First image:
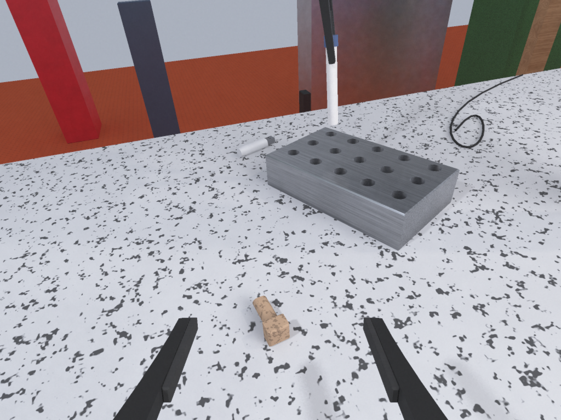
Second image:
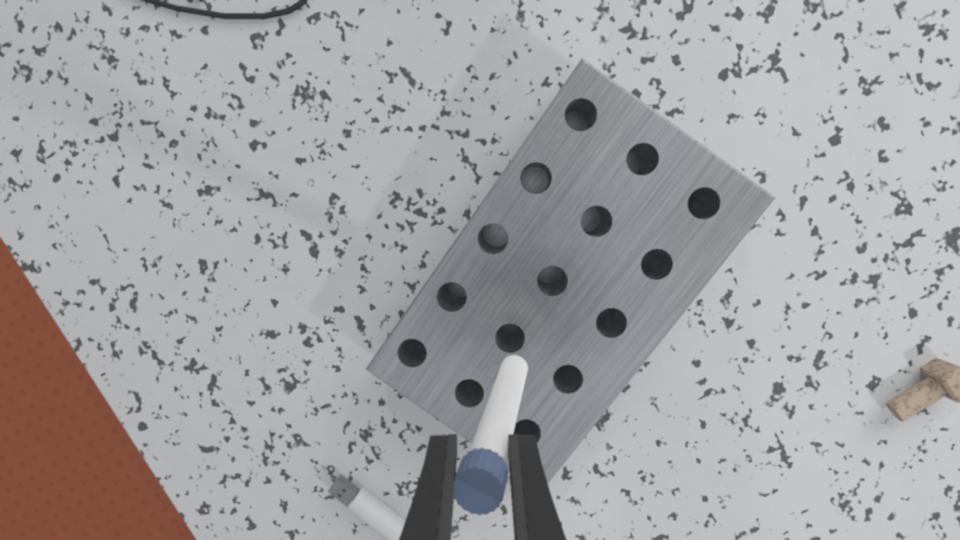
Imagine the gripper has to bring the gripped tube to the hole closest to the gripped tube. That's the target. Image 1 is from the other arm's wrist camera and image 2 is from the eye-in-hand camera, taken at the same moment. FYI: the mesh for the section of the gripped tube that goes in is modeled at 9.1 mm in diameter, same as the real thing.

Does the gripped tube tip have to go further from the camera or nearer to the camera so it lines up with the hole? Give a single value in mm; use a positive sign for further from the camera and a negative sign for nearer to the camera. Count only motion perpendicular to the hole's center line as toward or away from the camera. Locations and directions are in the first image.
2.1

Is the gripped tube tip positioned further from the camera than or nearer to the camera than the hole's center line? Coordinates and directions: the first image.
nearer

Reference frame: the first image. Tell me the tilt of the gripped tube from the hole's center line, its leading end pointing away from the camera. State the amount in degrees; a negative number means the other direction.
-5.7

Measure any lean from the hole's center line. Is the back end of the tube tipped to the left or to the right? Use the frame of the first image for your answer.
left

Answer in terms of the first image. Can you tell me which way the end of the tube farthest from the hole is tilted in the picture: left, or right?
Left

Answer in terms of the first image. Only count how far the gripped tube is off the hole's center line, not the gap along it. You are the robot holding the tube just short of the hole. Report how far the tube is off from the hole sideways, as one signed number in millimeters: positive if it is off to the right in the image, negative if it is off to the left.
-2.8 mm

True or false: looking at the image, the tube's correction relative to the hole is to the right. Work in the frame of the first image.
True
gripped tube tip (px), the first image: (333, 124)
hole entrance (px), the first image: (335, 150)
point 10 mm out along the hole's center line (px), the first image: (335, 141)
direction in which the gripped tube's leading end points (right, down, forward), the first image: [0.10, 0.87, 0.49]
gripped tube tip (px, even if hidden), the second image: (514, 366)
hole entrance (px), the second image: (510, 338)
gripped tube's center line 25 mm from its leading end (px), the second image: (505, 397)
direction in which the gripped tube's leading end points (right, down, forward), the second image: [0.17, -0.20, 0.97]
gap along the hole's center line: 27.7 mm
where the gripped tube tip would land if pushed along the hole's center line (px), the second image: (515, 345)
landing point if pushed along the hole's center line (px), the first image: (331, 151)

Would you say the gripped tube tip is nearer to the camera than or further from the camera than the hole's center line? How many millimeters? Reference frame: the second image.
2.6 mm further
